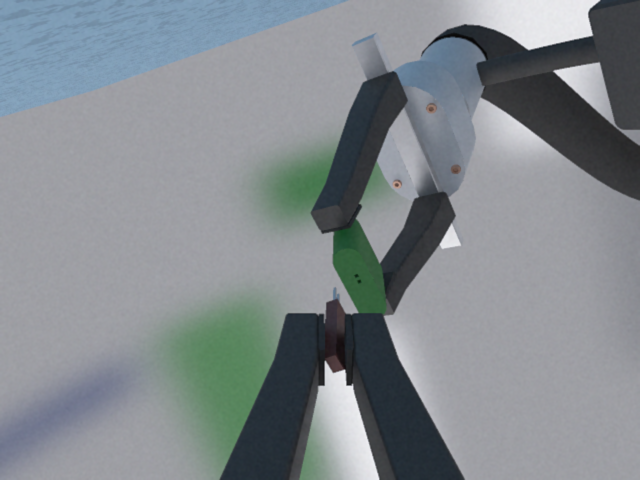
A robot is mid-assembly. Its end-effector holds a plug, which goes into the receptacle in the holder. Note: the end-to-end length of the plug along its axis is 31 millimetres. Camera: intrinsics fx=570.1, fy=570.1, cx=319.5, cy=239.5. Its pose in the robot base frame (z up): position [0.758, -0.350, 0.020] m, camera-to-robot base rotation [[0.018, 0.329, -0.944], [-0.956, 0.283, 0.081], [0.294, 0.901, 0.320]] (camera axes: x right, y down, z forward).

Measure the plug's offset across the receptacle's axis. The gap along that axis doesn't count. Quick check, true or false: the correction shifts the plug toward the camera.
False
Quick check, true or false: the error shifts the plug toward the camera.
True
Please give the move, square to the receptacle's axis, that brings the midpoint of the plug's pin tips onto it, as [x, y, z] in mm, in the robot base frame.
[-1.5, -3.5, 14.0]
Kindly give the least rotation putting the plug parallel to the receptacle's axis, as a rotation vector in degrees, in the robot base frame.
[0, 3, -2]
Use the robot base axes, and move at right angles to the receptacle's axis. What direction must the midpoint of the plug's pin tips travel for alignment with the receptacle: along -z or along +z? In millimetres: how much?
+z, 14 mm
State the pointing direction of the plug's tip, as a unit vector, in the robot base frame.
[-0.97, -0.12, -0.19]
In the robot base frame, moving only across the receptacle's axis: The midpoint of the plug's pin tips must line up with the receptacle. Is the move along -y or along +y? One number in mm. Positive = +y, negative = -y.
-3
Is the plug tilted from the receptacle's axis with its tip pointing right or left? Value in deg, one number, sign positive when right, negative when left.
0.8
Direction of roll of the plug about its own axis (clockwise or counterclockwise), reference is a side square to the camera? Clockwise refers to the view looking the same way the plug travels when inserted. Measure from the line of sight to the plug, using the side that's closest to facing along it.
Counterclockwise
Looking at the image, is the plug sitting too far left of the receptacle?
Yes
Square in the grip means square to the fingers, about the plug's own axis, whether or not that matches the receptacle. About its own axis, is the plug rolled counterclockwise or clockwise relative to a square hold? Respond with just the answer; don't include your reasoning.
Counterclockwise
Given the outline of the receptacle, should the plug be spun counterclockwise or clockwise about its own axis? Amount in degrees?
Can't tell exactly from this view: probably between 24.0 degrees clockwise and 5.0 degrees counterclockwise. A closer look or another angle would help.
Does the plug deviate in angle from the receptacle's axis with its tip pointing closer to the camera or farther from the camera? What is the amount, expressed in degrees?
Closer, 3.7 degrees
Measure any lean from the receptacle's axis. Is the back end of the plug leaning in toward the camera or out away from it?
away
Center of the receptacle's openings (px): (358, 278)
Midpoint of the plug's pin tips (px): (336, 291)
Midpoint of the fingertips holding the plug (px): (334, 331)
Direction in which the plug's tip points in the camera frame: [0.04, -0.52, 0.85]
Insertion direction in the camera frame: [0.03, -0.47, 0.88]
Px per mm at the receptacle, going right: 2.9
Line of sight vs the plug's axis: 36.8 degrees
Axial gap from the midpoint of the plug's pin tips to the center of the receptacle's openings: 28 mm
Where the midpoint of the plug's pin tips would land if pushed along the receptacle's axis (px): (337, 247)
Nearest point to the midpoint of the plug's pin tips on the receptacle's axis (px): (360, 326)
